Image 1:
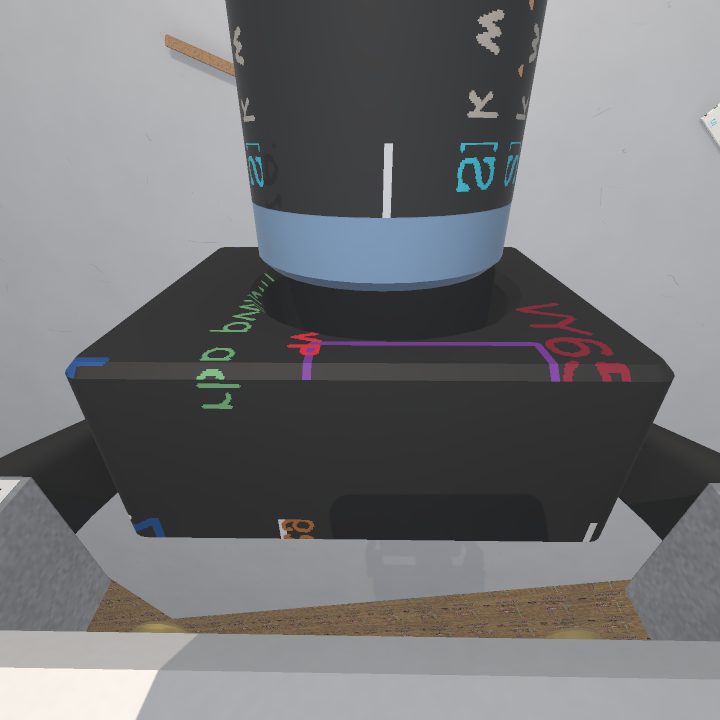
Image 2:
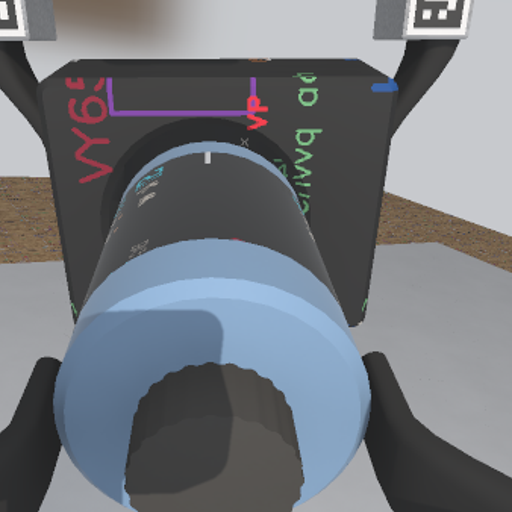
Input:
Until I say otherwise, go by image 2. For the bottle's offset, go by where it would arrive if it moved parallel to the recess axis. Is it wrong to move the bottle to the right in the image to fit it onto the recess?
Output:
Yes
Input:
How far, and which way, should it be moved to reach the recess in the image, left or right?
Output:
1.1 mm left
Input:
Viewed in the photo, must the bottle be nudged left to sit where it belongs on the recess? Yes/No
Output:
Yes
